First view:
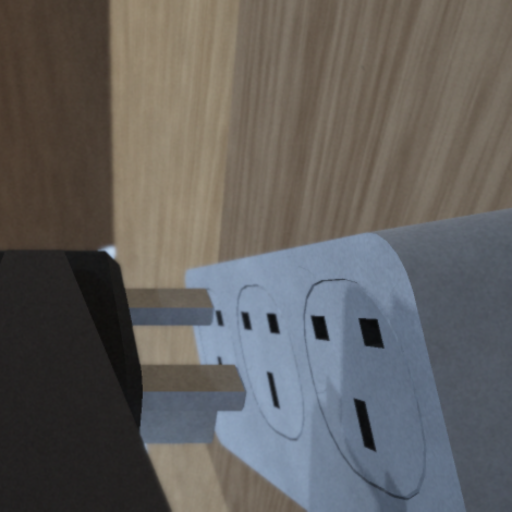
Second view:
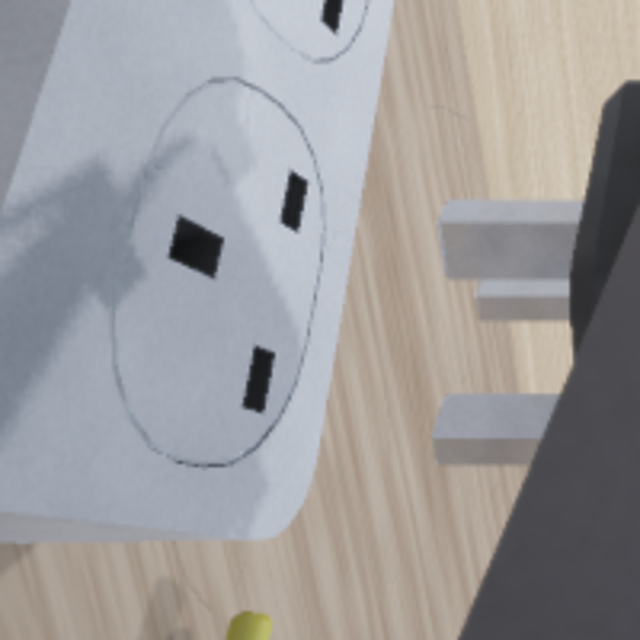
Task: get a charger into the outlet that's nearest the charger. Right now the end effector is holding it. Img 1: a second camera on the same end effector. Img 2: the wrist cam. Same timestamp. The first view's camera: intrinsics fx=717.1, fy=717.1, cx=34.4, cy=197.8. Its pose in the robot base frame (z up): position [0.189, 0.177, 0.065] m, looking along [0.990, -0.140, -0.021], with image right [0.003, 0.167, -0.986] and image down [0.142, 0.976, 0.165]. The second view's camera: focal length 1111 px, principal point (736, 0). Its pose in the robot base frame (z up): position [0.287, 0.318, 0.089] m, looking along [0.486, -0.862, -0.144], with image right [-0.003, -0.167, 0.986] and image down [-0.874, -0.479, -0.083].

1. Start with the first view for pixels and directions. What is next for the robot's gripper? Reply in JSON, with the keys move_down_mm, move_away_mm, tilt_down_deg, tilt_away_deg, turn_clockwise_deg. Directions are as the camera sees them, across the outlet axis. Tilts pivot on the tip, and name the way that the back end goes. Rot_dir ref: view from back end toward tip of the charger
{"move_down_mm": 3.3, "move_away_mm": 3.9, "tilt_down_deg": 9, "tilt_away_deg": 2, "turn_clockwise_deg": -35}
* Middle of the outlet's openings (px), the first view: (355, 382)
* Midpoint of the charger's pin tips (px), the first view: (218, 387)
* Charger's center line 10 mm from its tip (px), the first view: (162, 387)
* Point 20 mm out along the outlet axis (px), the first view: (247, 401)
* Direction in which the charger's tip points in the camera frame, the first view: [1.00, 0.00, 0.00]
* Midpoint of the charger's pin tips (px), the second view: (451, 292)
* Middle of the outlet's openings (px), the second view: (234, 266)
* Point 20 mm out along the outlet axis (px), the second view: (396, 257)
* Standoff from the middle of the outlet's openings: 25.4 mm
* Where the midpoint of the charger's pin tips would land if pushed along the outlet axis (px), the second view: (247, 302)
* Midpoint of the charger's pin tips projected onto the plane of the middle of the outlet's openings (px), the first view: (358, 362)
